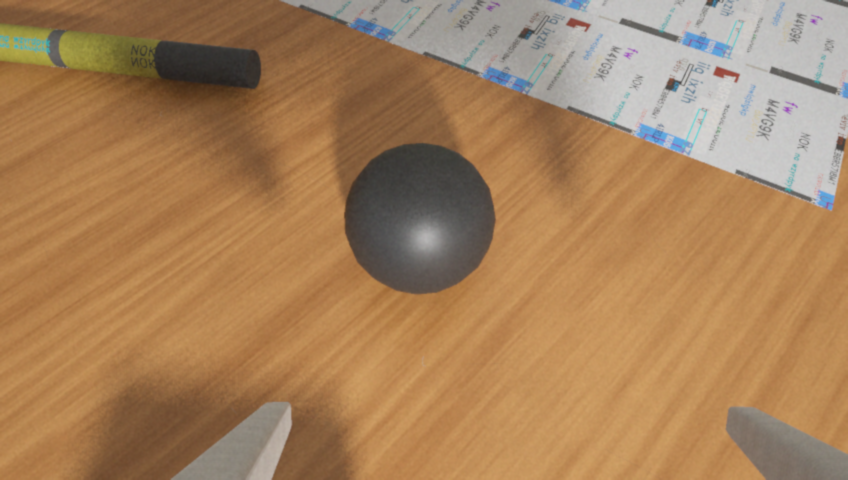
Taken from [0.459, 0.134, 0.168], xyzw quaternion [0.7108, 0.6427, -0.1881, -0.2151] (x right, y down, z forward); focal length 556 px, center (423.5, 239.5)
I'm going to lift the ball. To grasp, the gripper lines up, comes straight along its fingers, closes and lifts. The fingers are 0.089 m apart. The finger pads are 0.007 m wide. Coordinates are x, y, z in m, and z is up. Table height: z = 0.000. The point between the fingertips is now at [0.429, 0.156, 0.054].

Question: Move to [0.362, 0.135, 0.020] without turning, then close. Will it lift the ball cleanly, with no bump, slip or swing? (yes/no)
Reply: yes
